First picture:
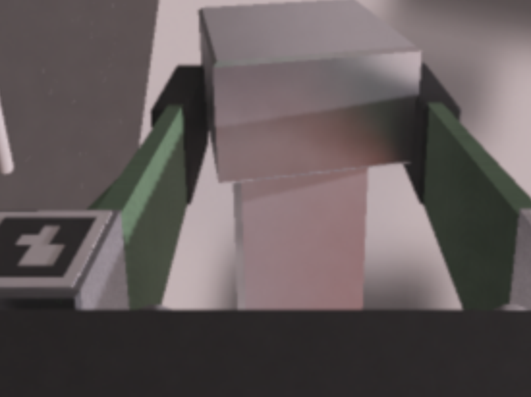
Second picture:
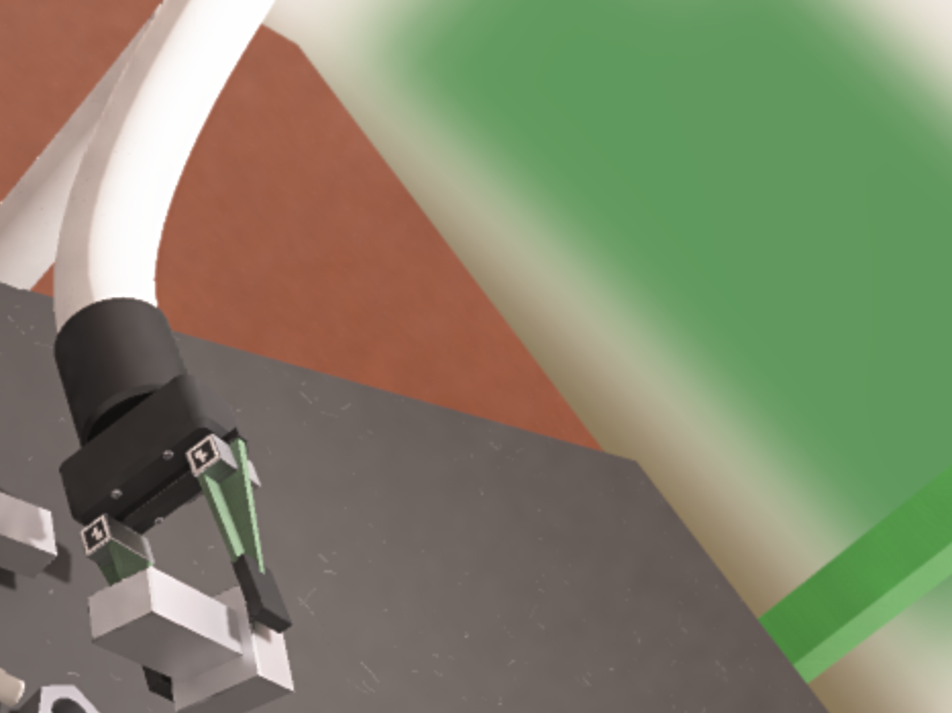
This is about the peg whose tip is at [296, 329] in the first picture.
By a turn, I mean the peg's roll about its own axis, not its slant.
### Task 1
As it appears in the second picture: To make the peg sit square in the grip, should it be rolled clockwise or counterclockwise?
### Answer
Counterclockwise
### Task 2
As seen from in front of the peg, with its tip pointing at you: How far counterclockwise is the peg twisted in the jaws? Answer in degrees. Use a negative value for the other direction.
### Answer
-12
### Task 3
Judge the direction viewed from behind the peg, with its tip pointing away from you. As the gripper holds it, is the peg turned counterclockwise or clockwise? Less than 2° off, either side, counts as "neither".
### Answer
Counterclockwise
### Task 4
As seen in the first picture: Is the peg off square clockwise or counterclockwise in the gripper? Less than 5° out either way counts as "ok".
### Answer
Counterclockwise
